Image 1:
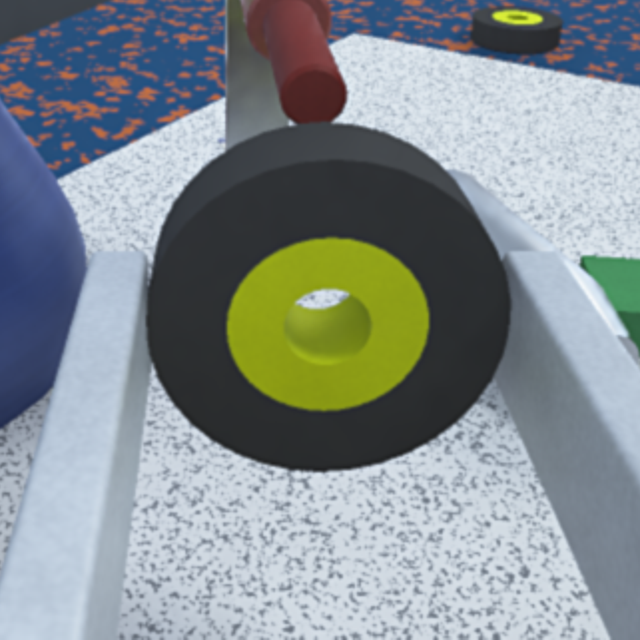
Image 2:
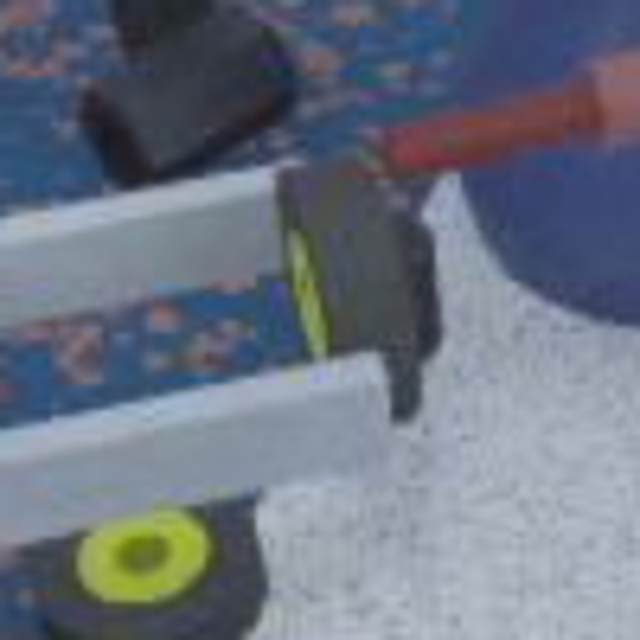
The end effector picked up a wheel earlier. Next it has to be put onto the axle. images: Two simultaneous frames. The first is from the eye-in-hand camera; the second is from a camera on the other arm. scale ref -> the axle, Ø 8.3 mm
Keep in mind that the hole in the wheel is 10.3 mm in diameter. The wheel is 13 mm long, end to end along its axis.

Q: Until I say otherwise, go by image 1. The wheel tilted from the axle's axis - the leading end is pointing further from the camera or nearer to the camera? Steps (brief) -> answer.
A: If it were straight, the wheel would be seen about 32° from end-on
It's seen about 30° from end-on
Its rear end leans 32 - 30 = 2° nearer to the camera, so its leading end points further from the camera
=> further
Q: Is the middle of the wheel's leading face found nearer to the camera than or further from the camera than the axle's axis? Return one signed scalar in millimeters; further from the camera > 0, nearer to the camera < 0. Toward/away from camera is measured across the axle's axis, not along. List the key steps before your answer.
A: Image 1: leading end at (317,274), axle at (314,98)
Image 2: leading end at (386,288), axle at (385,158)
Let g be the gap along the axis, d the offset away from image 1's camera, and s the offset to the right in image 1
s ≈ -5.3 mm
In image 1 it looks 21.7 mm out along the axis: 0.37 g + 0.93 d + 0.06 s = 21.7
In image 2 it looks 4.9 mm out along the axis: 0.98 g + 0.06 d - 0.17 s = 4.9
Solving: g = 2.7 mm, d = 22.6 mm
=> 22.6
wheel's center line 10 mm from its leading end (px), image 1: (325,316)
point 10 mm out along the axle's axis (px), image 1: (324,129)
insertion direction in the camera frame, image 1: [-0.03, -0.41, 0.91]
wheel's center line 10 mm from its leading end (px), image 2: (324,301)
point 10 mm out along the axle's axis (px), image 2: (321,174)
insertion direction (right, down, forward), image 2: [0.94, -0.28, 0.18]
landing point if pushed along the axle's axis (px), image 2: (402,284)
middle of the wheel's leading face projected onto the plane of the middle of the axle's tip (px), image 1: (315,264)
